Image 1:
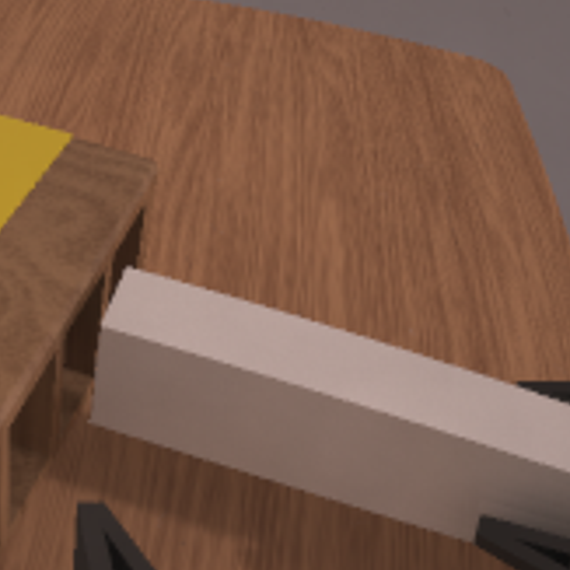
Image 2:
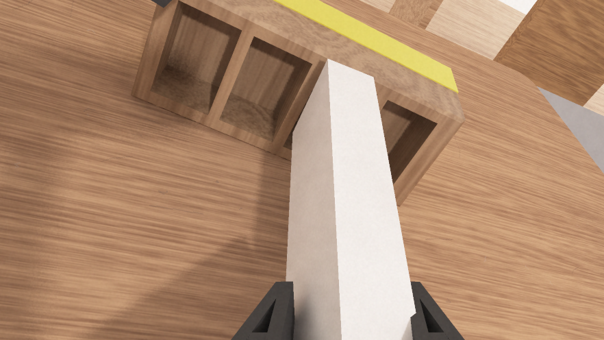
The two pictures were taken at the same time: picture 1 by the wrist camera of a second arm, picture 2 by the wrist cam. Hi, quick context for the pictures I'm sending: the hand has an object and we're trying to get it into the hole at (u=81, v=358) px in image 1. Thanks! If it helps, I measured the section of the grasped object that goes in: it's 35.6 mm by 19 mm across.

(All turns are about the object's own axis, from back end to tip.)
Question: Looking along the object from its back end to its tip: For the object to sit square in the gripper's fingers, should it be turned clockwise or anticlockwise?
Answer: Anticlockwise
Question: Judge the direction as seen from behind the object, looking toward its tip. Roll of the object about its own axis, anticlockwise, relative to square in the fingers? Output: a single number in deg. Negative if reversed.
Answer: -25
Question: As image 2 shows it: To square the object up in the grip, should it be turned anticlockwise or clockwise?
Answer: Anticlockwise
